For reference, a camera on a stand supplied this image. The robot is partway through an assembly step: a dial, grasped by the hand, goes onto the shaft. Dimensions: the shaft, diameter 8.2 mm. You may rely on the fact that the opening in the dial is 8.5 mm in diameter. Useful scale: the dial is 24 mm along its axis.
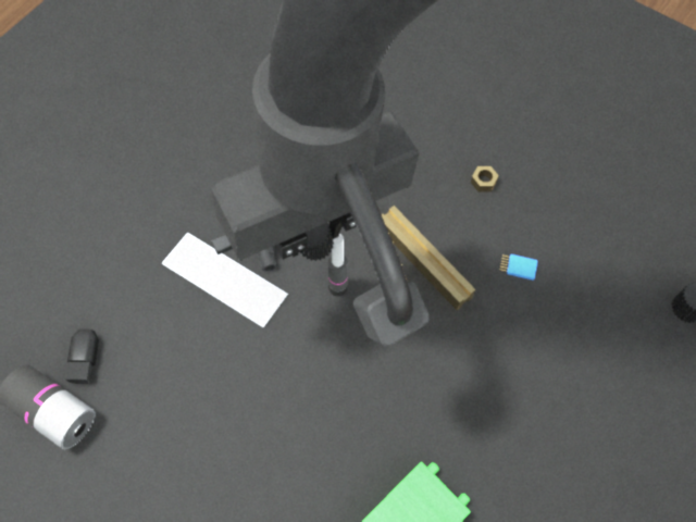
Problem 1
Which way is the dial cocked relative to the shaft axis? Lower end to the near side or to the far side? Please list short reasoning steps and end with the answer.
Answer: If it were straight, the dial would be seen about 27° from end-on
It's seen about 24° from end-on
Its back end leans 27 - 24 = 3° to the near side, so its lower end points to the far side
Answer: Far side
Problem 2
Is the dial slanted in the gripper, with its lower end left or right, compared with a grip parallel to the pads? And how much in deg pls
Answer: 9° right
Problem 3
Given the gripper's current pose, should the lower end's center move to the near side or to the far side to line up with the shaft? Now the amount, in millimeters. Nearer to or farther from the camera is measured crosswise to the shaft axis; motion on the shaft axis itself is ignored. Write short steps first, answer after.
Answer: Lower end at (315, 244), shaft at (337, 238)
Gap along the axis ≈ 3.3 mm
Pushed straight on, it lands at (316, 246)
Its miss has a component of 7.2 px to the near side
Scale that way ≈ 1.28 px/mm
Offset = 7.2 / 1.28 = 5.6 mm
Answer: 5.6 mm to the far side
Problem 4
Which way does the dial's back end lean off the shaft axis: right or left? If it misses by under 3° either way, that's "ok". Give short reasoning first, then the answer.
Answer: Lower end at (315, 244)
20 mm back along its center line: (311, 232)
If it were straight, that would be at (315, 230)
The difference has a component of 3.3 px left
At about 1.51 px/mm, that's 3.3 / 1.51 = 2.2 mm
Its back end leans asin(2.2 / 20) = 6° that way, so its lower end points right
Answer: Left
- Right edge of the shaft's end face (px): (343, 238)
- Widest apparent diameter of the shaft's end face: 12 px
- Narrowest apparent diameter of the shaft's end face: 10 px
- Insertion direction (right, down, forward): [-0.01, 0.43, 0.90]
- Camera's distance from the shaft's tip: 53.5 cm
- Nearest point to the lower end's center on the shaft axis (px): (337, 236)
